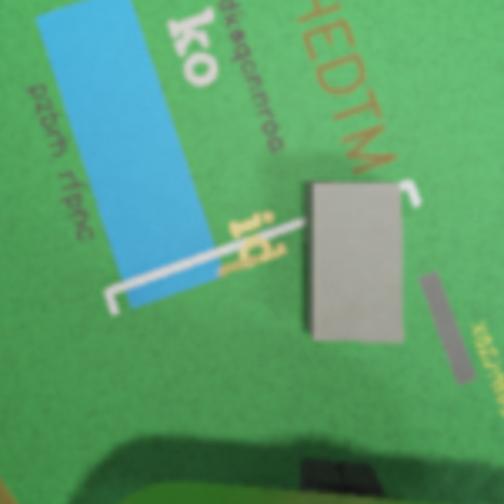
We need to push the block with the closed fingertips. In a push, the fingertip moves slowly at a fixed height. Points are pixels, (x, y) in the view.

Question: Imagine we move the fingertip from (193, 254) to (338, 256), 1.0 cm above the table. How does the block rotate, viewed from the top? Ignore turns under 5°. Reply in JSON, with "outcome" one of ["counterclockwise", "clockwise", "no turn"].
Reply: {"outcome": "no turn"}
